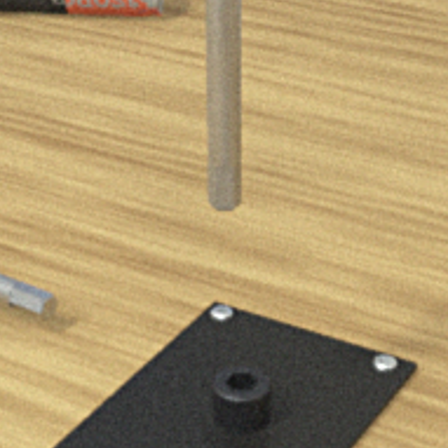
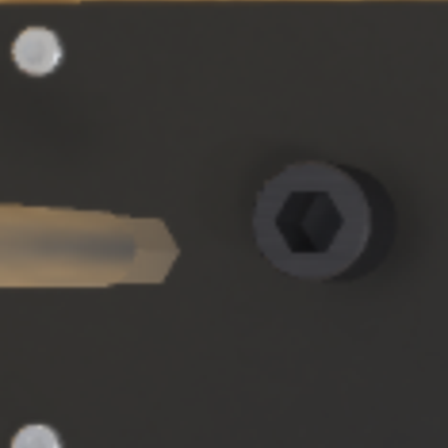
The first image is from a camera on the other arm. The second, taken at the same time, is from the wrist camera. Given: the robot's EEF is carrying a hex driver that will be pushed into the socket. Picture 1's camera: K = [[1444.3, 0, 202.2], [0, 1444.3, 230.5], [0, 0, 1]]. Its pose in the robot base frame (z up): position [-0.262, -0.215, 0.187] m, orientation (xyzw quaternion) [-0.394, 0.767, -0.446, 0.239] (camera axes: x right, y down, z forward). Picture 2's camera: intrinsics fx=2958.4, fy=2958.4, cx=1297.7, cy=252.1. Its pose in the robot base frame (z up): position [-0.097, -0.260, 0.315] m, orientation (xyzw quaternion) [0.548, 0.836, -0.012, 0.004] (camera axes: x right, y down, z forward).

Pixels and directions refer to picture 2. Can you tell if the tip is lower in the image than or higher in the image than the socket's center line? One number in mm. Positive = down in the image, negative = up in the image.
3.8
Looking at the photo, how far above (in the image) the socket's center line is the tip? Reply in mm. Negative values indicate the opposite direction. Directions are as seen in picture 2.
-3.8
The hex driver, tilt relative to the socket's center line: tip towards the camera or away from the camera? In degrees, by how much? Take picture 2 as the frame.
0 degrees
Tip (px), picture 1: [224, 205]
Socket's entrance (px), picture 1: [241, 381]
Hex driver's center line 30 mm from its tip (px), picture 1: [223, 63]
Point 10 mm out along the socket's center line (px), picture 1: [241, 341]
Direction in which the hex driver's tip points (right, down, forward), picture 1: [0.02, 0.87, 0.49]
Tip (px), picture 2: [145, 251]
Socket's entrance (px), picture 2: [309, 221]
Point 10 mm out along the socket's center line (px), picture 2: [273, 218]
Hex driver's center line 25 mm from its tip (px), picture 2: [18, 246]
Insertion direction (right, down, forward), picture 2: [0.02, 0.02, 1.00]
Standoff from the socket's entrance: 40.9 mm
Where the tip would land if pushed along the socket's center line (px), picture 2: [307, 258]
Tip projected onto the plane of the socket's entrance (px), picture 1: [226, 376]
